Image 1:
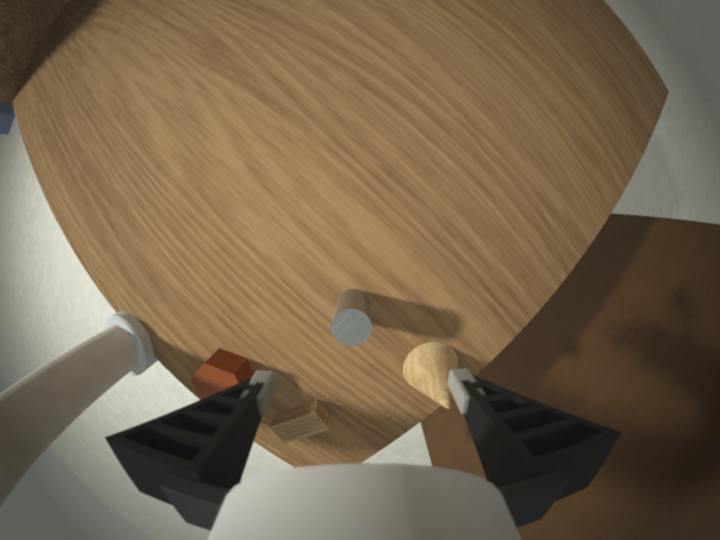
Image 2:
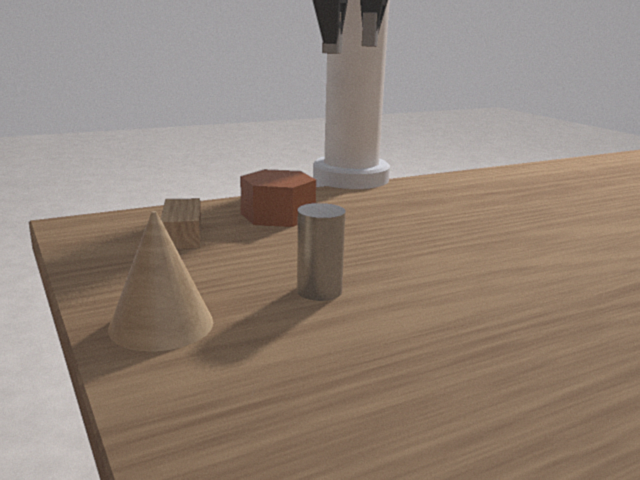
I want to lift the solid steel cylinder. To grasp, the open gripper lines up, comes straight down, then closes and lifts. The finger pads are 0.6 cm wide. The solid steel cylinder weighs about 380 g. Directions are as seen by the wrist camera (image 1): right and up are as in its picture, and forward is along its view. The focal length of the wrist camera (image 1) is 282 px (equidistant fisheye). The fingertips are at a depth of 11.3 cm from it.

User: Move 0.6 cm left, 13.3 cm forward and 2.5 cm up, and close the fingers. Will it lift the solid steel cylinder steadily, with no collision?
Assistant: No.

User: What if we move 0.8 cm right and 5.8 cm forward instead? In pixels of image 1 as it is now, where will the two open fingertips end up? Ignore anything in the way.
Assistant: [314, 346] and [432, 343]

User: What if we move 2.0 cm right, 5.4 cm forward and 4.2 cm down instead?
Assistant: [334, 408] and [447, 403]
